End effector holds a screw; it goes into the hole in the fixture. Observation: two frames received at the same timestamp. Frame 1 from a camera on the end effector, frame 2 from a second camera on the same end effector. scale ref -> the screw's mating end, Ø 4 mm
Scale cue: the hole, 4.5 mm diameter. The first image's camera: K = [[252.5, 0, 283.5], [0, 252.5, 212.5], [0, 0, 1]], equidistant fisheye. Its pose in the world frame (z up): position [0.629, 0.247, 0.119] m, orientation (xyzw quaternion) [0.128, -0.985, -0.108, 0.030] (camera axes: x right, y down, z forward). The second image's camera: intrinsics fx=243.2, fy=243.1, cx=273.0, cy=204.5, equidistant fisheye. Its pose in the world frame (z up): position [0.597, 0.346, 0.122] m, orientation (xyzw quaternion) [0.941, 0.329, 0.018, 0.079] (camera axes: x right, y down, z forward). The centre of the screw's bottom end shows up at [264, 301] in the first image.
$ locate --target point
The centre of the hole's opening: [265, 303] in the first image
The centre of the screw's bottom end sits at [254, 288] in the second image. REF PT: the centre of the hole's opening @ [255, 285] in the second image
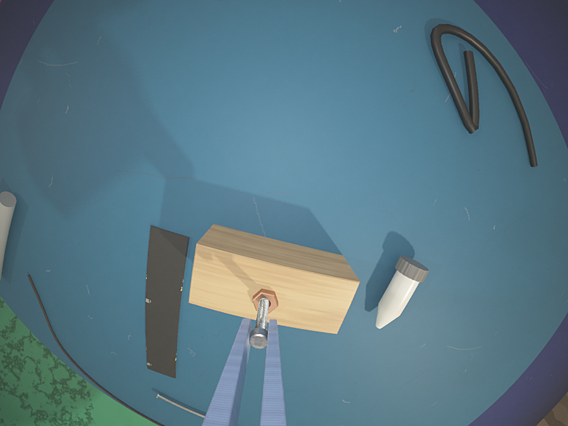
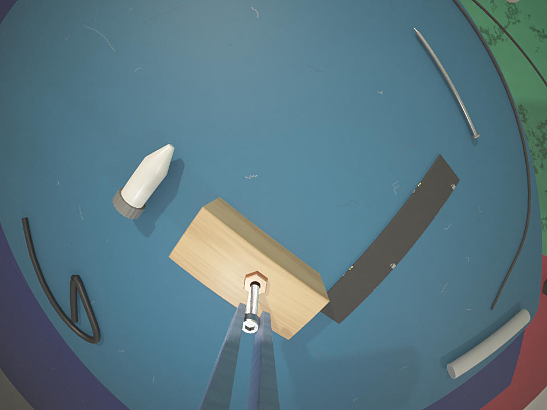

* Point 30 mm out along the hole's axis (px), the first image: [262, 356]
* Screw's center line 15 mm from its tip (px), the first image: [261, 323]
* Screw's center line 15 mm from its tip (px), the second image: [252, 309]
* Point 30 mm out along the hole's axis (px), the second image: [246, 331]
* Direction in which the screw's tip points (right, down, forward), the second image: [0.00, -0.20, 0.98]
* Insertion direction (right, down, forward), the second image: [0.02, -0.16, 0.99]
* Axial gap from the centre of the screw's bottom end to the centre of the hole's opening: 0.2 mm
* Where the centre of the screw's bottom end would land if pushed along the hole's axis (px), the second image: [255, 288]
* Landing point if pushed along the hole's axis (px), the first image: [264, 301]
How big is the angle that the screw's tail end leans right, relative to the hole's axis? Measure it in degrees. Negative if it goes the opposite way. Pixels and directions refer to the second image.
1.4
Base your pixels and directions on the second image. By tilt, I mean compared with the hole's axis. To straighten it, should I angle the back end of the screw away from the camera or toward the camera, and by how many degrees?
Toward the camera, 1.8 degrees
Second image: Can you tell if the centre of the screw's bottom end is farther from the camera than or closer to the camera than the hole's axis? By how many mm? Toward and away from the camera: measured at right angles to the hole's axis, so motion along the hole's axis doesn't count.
1.1 mm farther
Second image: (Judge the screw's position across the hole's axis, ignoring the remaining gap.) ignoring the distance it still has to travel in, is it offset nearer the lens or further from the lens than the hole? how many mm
further from the lens, 1.1 mm
